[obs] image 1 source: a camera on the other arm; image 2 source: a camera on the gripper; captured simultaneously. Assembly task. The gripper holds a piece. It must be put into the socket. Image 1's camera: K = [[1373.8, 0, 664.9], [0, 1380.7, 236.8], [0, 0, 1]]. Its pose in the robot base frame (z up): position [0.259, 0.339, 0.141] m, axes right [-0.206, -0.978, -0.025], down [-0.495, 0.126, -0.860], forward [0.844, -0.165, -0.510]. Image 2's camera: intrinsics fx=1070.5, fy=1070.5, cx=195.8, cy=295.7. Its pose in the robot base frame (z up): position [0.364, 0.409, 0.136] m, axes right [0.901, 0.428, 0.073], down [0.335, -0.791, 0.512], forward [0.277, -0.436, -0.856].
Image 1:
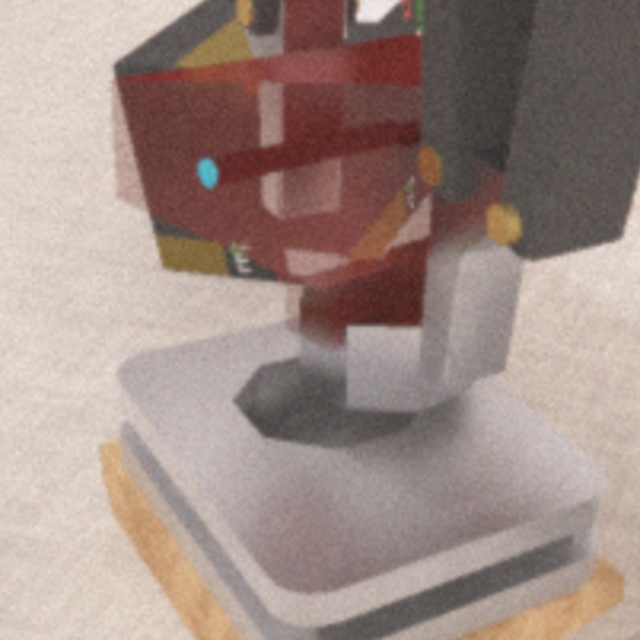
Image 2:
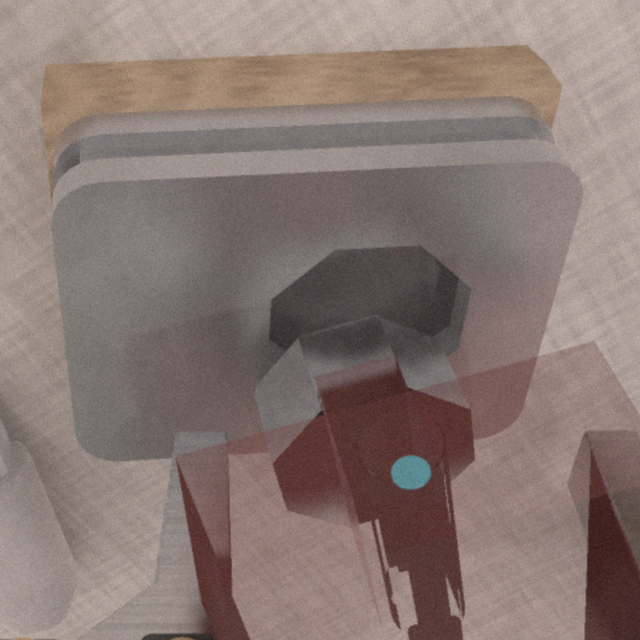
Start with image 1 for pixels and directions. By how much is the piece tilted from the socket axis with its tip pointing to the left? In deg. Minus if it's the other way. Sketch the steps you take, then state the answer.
Tip at (389, 373)
30 mm back along its center line: (392, 174)
If it were straight, that would be at (396, 180)
The difference has a component of 3.8 px to the left
At about 7.5 px/mm, that's 3.8 / 7.5 = 0.5 mm
Its rear end leans asin(0.5 / 30) = 1° that way, so its tip points to the right
Answer: -1
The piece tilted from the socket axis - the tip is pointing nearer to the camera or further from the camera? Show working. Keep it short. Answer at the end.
Tip at (389, 373)
30 mm back along its center line: (392, 174)
If it were straight, that would be at (396, 180)
The difference has a component of 6.7 px further from the camera
At about 2.85 px/mm, that's 6.7 / 2.85 = 2.4 mm
Its rear end leans asin(2.4 / 30) = 5° that way, so its tip points nearer to the camera
Answer: Nearer
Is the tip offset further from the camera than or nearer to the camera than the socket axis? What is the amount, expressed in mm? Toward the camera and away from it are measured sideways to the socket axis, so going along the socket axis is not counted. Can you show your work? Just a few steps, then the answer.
Image 1: tip at (389, 373), socket at (331, 396)
Image 2: tip at (349, 385), socket at (367, 325)
Let g be the gap along the axis, d the offset away from image 1's camera, and s the offset to the right in image 1
s ≈ 8.0 mm
In image 1 it looks 3.2 mm out along the axis: 0.85 g + 0.52 d - 0.01 s = 3.2
In image 2 it looks -4.4 mm across the axis (right is positive): 0.7 d - 0.71 s = -4.4
Solving: g = 2.7 mm, d = 1.8 mm
Answer: Further, 1.8 mm
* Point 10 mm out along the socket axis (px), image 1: (332, 334)
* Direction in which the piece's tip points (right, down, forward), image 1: [-0.08, 0.94, 0.34]
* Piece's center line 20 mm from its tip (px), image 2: (393, 510)
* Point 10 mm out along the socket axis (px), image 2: (383, 381)
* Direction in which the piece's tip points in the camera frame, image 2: [-0.15, -0.67, 0.73]
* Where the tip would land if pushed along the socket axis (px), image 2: (345, 370)
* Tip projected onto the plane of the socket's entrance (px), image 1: (389, 389)
